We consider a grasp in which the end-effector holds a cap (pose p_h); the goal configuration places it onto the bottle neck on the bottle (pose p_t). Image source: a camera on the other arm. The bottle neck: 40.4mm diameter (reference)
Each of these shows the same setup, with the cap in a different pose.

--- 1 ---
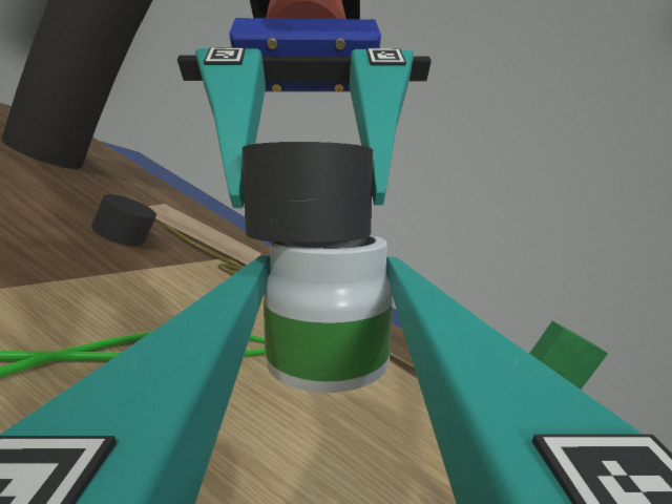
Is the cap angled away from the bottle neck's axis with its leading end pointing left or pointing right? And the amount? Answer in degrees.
right, 0.4°

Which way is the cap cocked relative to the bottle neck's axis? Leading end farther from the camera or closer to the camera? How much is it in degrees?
closer, 1.6°

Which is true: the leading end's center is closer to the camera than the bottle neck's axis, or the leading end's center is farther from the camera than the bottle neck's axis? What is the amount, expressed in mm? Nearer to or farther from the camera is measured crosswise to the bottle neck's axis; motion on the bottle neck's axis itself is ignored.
farther, 4.5 mm

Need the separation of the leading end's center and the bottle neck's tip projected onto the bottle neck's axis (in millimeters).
1.2 mm

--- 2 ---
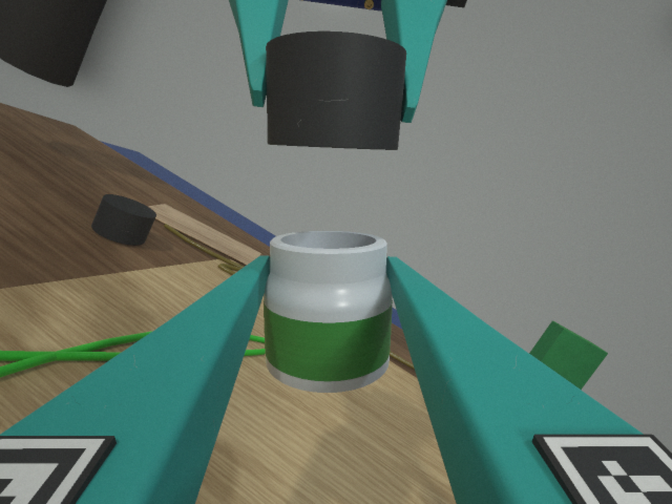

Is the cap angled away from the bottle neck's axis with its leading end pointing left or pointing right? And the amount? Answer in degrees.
left, 1.6°

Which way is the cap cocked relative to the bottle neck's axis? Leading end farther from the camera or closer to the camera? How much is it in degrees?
farther, 5.2°

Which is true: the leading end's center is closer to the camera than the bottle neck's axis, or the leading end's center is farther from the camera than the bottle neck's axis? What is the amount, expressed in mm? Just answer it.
farther, 5.6 mm

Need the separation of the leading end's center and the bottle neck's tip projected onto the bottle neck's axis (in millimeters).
31.2 mm

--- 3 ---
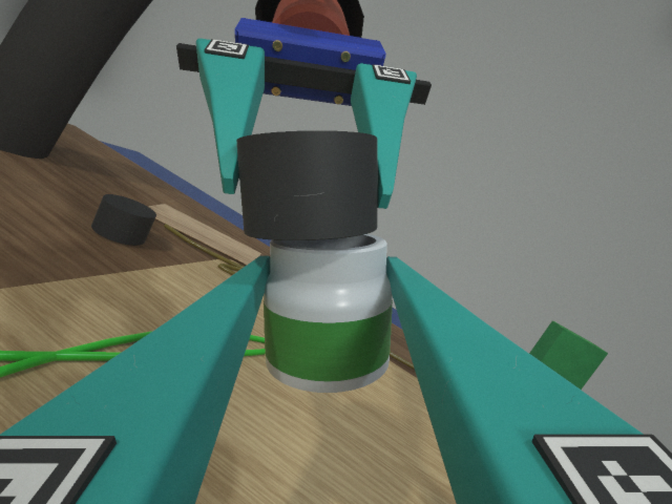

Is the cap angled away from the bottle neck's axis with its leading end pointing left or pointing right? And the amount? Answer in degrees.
right, 2.2°

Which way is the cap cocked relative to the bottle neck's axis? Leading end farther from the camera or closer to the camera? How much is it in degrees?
closer, 0.5°

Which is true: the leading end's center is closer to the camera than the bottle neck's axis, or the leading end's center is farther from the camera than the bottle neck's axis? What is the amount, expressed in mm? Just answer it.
closer, 2.2 mm

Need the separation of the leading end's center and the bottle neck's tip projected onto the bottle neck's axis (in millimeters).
3.7 mm

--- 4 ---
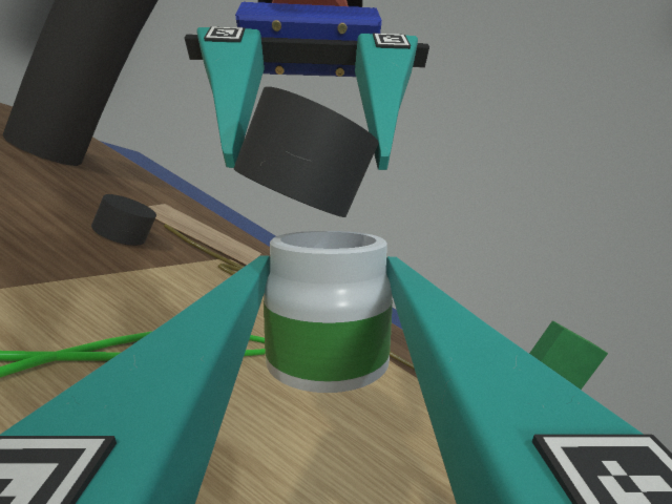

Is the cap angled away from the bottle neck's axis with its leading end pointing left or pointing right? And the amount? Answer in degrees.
left, 23.0°

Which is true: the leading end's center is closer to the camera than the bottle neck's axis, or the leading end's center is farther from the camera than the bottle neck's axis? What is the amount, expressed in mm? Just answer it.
farther, 12.7 mm

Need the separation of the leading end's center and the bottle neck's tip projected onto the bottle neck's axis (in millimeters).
15.0 mm

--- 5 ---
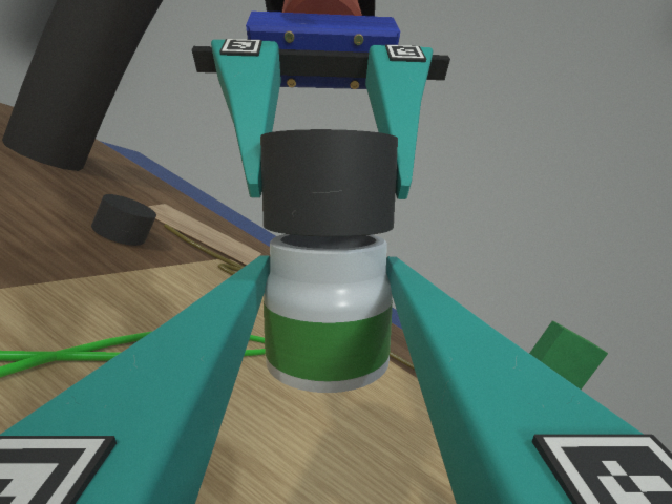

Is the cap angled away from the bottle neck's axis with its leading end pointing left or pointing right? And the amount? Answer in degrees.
0.0°

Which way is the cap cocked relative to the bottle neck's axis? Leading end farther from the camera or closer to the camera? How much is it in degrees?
0.0°

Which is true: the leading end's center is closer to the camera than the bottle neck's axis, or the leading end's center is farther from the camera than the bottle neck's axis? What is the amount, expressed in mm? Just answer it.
0.0 mm

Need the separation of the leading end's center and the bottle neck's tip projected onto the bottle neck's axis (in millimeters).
4.6 mm

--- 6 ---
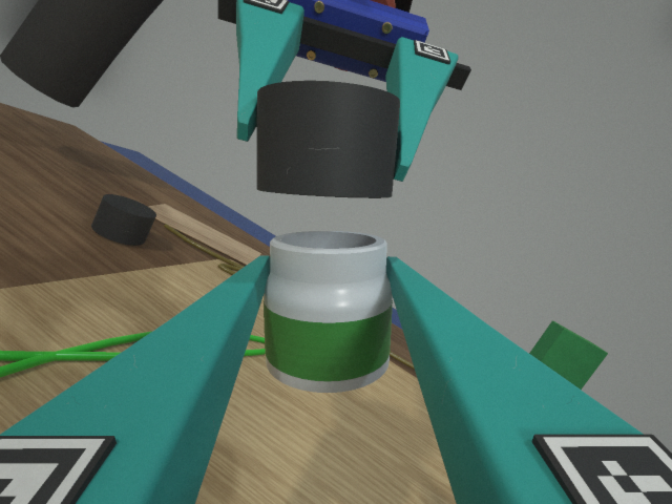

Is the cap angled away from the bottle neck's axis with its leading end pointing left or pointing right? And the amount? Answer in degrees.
left, 2.4°

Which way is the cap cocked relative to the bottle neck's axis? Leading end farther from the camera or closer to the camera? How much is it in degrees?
farther, 0.1°

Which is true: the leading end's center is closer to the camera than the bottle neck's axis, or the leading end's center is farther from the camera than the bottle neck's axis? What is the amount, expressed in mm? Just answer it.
closer, 1.9 mm

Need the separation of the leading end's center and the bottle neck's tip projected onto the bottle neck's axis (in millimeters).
15.9 mm

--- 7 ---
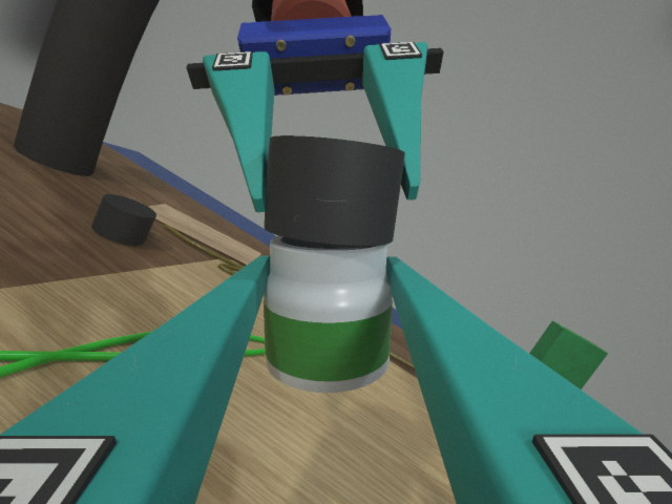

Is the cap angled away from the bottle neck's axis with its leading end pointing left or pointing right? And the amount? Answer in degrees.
left, 5.3°

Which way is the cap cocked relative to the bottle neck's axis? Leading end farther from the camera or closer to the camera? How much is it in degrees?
closer, 0.4°

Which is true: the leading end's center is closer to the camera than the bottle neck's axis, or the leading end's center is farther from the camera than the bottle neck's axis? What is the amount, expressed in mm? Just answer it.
farther, 0.1 mm

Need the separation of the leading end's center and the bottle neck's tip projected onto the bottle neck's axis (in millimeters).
2.2 mm

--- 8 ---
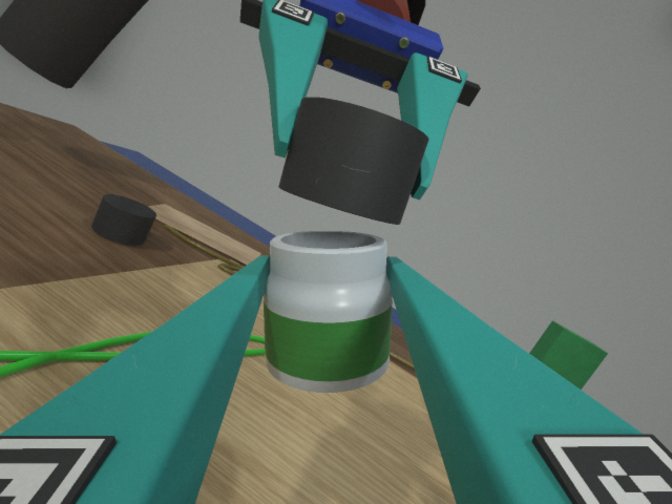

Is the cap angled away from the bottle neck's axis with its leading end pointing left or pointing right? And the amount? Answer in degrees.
left, 16.1°

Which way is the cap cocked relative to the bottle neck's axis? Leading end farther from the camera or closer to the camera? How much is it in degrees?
closer, 0.4°

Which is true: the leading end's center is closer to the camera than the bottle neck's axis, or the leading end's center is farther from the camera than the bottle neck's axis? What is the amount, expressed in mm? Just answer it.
farther, 4.0 mm

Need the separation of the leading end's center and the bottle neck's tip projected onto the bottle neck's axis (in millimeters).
11.5 mm
